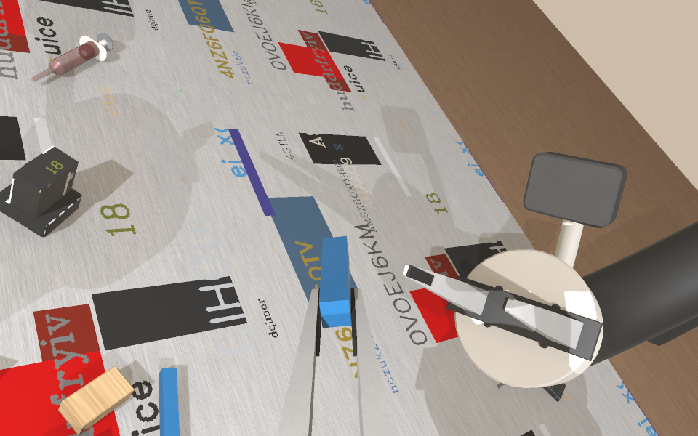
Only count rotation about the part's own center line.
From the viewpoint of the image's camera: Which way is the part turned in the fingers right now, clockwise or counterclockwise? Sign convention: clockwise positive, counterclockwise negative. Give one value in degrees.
-6

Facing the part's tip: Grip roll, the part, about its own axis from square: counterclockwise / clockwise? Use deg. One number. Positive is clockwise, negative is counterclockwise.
6

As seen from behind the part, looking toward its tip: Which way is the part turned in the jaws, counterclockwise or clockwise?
Counterclockwise

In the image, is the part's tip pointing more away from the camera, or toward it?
Away
